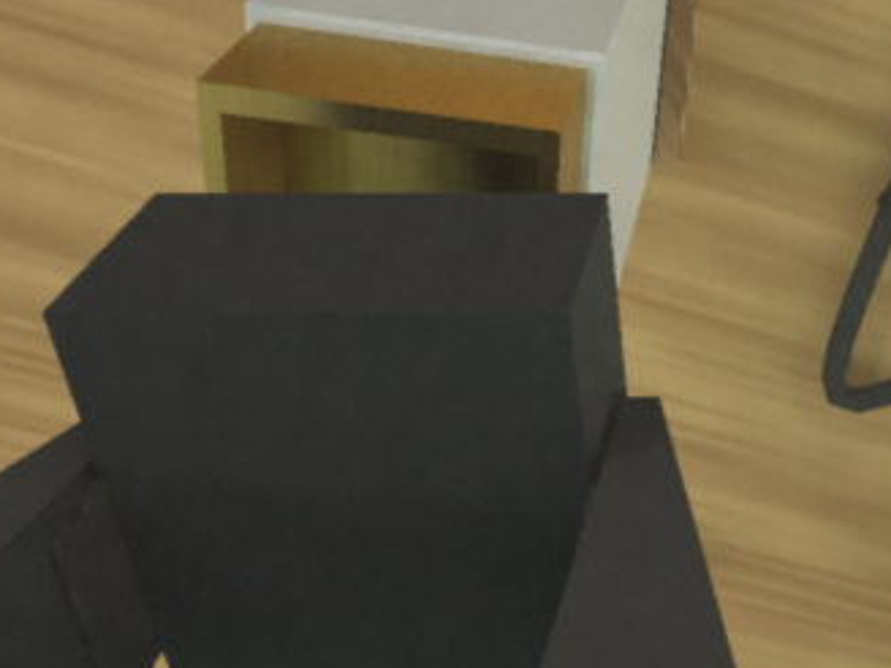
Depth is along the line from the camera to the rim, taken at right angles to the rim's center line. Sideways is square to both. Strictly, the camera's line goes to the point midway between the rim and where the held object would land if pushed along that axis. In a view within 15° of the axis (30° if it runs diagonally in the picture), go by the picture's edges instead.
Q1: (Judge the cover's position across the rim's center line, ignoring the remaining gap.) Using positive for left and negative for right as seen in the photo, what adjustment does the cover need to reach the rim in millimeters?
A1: +7.9 mm

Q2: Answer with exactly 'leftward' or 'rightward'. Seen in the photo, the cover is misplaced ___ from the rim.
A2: rightward

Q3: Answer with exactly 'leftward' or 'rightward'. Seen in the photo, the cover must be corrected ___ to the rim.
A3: leftward

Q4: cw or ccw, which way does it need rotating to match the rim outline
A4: cw
